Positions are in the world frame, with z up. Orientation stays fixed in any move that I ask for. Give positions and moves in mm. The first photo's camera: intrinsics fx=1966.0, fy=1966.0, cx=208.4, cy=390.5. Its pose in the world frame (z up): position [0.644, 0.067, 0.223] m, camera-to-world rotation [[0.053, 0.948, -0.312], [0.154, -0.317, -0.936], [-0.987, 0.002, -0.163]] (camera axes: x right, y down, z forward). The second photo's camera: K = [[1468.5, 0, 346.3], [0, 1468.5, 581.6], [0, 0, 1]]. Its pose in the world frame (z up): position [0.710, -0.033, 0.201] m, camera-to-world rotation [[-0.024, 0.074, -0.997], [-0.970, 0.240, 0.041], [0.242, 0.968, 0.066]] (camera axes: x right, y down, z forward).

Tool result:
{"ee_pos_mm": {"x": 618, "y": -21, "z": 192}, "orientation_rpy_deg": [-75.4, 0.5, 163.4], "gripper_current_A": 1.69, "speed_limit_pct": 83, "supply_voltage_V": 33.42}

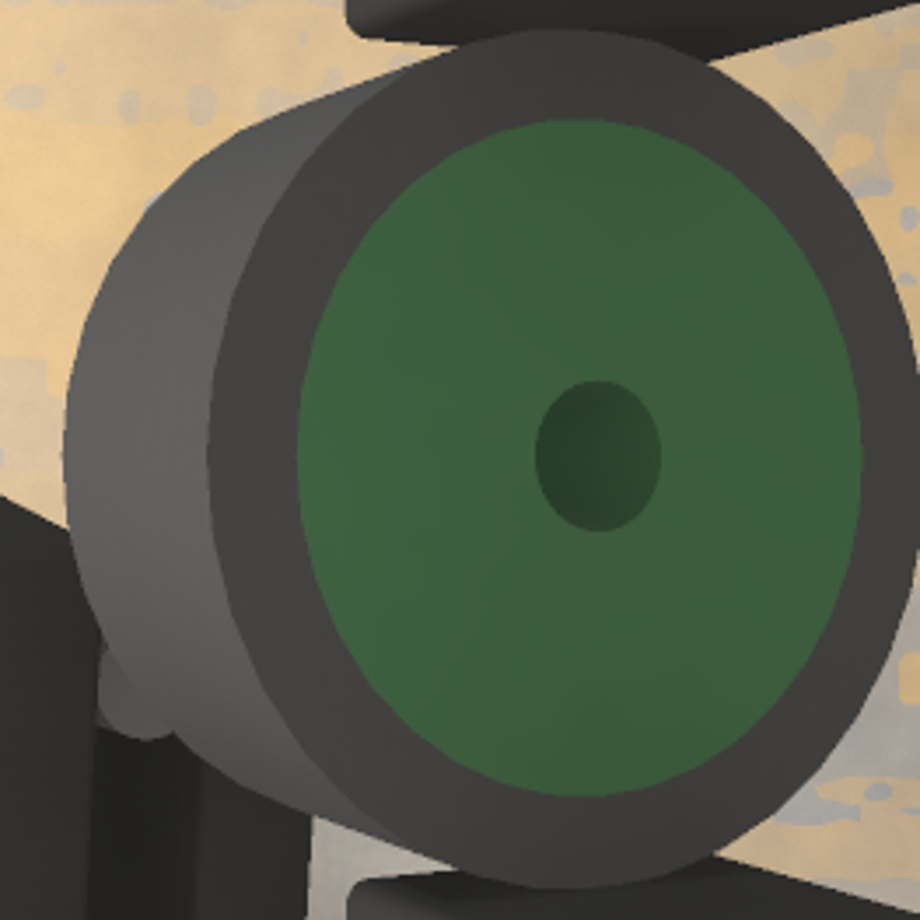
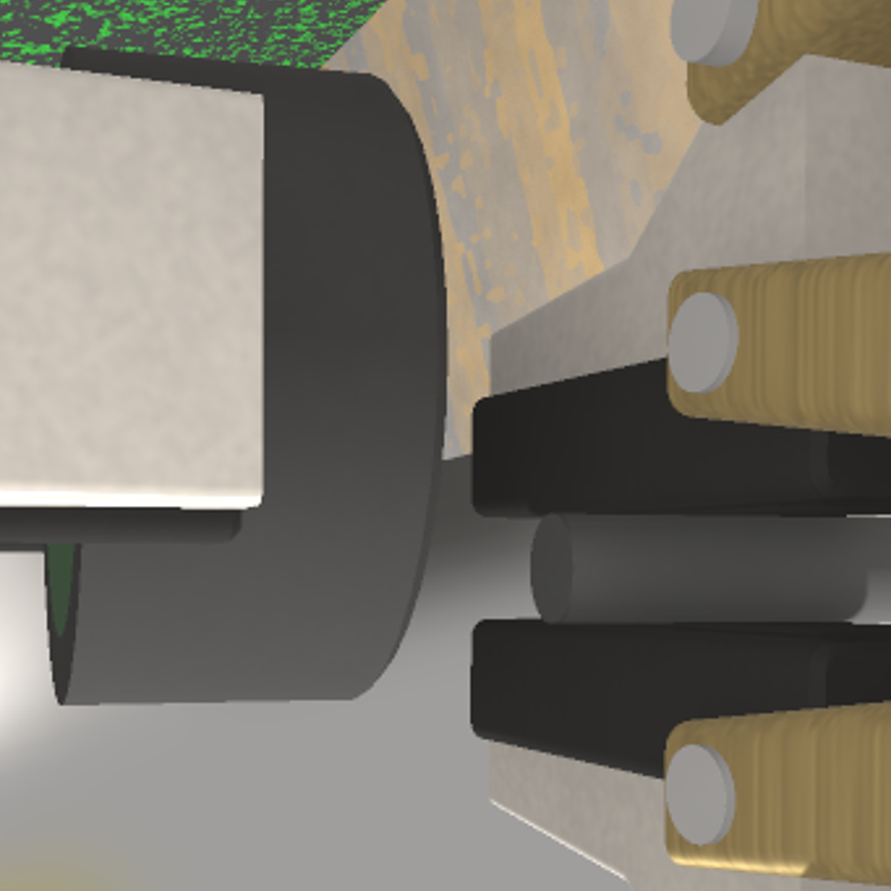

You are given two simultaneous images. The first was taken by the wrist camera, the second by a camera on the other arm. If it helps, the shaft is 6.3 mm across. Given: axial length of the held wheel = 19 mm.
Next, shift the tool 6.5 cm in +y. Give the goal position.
{"x": 618, "y": 44, "z": 192}
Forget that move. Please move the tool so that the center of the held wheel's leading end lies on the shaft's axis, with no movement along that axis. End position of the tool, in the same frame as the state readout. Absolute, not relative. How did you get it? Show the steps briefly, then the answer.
Now at {"x": 618, "y": -21, "z": 192}
Move by {"x": 13, "y": -1, "z": 11}
x: 618 + 13 = 631
y: -21 - 1 = -22
z: 192 + 11 = 203
So: {"x": 631, "y": -22, "z": 203}
